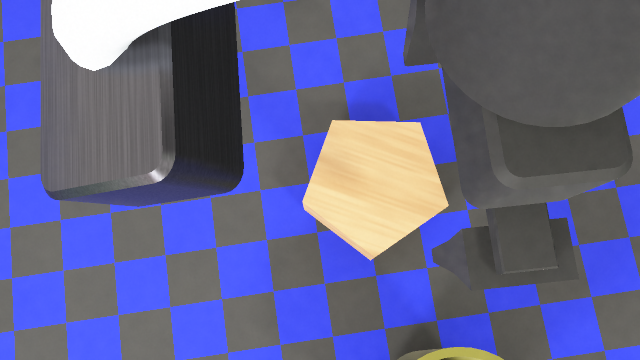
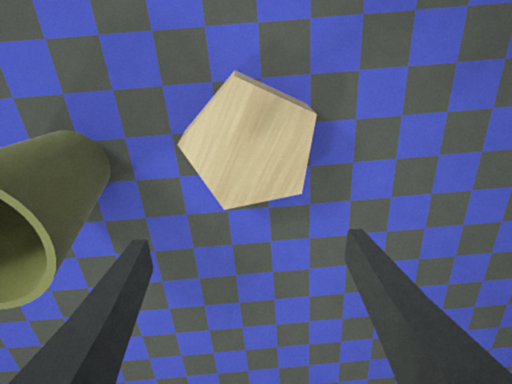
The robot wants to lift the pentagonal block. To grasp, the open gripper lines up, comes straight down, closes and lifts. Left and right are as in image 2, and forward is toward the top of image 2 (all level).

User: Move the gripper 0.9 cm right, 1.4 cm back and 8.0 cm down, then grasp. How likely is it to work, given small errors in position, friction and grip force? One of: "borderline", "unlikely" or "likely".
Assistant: borderline

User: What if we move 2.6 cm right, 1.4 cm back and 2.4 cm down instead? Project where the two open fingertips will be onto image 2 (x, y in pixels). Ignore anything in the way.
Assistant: (221, 246) and (380, 238)

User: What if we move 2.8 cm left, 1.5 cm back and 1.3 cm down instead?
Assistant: (97, 266) and (271, 257)

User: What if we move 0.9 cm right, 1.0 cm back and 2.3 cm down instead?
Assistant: (185, 240) and (348, 232)

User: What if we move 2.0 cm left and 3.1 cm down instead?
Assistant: (123, 214) and (285, 207)
